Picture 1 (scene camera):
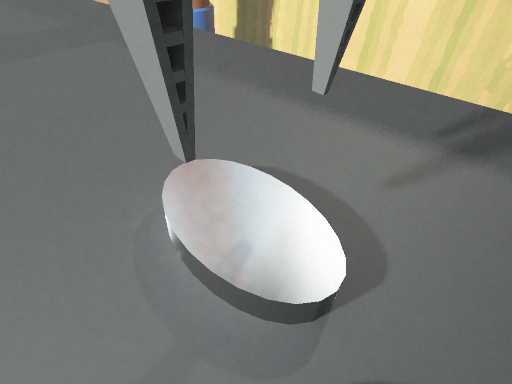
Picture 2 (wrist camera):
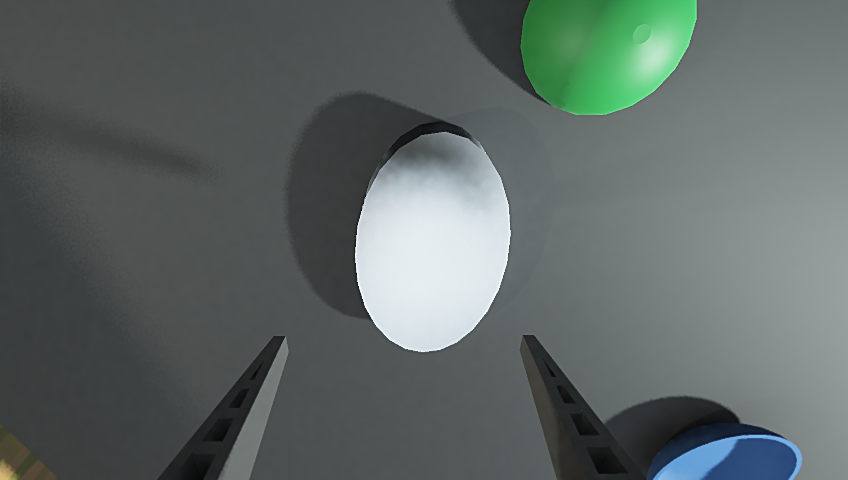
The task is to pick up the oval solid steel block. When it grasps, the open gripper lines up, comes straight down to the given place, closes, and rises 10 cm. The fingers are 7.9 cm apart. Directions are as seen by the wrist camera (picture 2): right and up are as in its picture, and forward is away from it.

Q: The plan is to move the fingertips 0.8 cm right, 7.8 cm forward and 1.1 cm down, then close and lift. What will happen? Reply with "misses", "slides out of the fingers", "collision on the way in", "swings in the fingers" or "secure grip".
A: slides out of the fingers

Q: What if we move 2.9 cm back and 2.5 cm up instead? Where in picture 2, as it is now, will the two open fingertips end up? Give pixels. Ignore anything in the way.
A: (247, 275) and (548, 276)

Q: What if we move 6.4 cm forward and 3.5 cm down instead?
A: (332, 379) and (489, 378)

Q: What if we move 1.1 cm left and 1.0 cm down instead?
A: (252, 375) and (487, 373)

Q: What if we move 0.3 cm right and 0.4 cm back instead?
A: (291, 347) and (532, 345)

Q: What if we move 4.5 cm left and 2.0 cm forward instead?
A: (188, 330) and (393, 329)

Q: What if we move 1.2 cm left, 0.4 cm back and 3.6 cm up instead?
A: (243, 235) and (487, 237)

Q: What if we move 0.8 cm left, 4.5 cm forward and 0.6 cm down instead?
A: (304, 330) and (478, 329)

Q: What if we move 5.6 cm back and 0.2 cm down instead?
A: (180, 435) and (593, 429)
